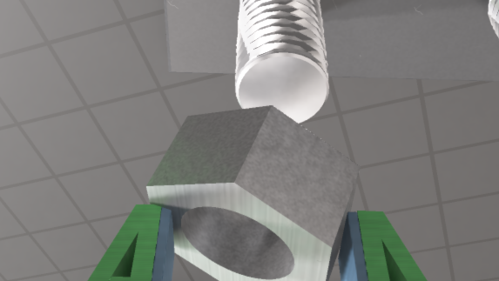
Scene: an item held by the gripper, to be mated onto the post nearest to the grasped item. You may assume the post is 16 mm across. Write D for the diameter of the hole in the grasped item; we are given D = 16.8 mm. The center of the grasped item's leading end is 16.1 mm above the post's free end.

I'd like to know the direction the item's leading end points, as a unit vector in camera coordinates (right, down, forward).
[0.38, -0.73, 0.57]

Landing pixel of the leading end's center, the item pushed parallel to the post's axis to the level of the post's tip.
(269, 102)

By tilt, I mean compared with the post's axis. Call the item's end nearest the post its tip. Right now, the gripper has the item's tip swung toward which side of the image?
Right

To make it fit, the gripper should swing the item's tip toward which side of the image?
Left

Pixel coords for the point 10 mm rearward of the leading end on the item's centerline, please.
(246, 223)

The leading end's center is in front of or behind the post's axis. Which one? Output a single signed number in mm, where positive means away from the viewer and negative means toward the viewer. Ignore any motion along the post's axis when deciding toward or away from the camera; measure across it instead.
2.0

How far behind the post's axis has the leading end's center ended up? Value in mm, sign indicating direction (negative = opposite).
2.0

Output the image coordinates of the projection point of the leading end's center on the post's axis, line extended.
(284, 160)

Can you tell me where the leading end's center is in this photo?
(270, 170)

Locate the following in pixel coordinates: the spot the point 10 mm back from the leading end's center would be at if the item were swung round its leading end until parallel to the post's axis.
(270, 221)

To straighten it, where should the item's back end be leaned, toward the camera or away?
It should be leaned toward the camera.

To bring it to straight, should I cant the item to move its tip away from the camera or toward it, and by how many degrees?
Tip away from the camera, 8°

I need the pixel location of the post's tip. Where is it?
(282, 92)
